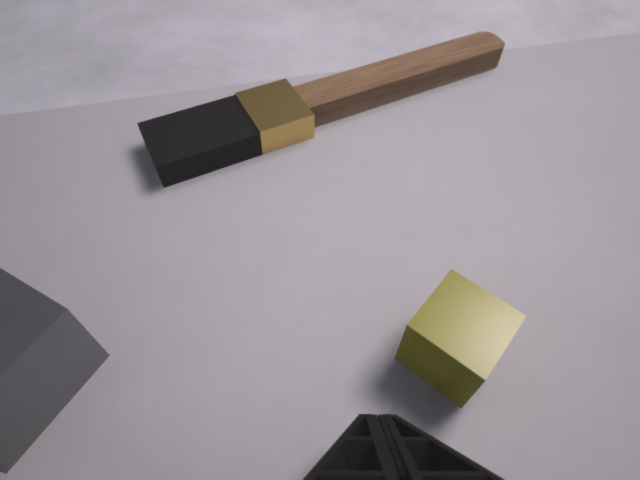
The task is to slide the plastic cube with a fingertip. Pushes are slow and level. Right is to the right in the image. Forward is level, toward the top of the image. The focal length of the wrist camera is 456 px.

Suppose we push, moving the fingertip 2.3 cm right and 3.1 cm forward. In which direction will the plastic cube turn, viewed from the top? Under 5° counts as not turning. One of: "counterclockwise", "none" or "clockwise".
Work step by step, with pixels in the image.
The push goes from (377, 435) to (445, 327).
In the image, it goes mostly up.
The center of mass is at (456, 338).
The push's line passes left of the center of mass.
Pushing up, left of the center of mass, turns it clockwise.
Answer: clockwise

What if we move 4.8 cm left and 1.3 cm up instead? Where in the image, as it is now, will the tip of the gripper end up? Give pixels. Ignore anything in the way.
(183, 422)

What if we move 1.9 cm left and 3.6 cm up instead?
(300, 389)
